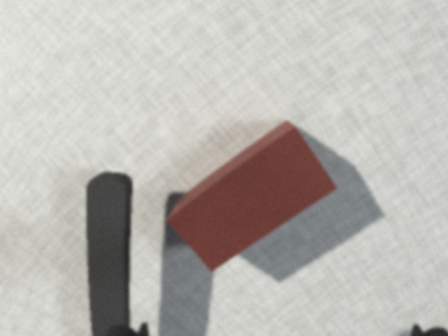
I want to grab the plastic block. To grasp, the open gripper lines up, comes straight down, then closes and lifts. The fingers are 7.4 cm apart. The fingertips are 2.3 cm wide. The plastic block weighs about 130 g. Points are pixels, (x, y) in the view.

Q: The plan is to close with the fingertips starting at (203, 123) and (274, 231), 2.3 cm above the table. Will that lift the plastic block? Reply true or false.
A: true
